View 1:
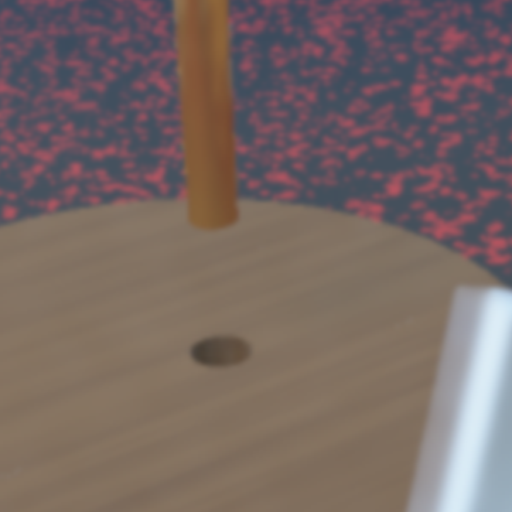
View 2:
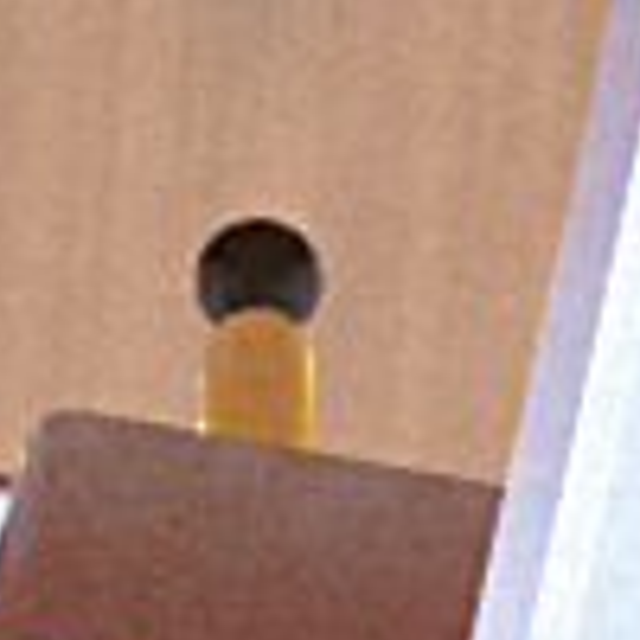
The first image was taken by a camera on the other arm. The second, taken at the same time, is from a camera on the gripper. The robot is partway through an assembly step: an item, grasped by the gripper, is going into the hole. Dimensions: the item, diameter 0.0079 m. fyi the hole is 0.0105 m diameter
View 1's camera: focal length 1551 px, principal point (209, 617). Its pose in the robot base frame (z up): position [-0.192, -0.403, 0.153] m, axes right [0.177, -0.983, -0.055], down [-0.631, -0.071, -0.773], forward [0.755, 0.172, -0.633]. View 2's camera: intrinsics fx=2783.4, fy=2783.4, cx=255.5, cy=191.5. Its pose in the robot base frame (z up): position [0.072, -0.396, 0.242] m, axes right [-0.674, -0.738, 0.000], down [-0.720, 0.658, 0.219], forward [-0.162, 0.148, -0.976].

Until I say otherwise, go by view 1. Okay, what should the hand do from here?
It's lined up and straight, so push it straight in.
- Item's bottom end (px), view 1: (213, 218)
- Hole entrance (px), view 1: (221, 351)
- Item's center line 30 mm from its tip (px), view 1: (202, 24)
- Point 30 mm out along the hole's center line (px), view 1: (211, 179)
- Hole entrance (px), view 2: (258, 280)
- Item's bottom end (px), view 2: (258, 361)
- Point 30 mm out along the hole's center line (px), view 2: (258, 387)
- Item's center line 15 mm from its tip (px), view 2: (258, 423)
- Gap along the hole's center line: 23 mm
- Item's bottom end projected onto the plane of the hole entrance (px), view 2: (257, 281)
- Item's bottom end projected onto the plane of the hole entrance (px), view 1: (220, 351)

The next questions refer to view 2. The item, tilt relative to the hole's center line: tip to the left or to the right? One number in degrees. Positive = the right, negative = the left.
0
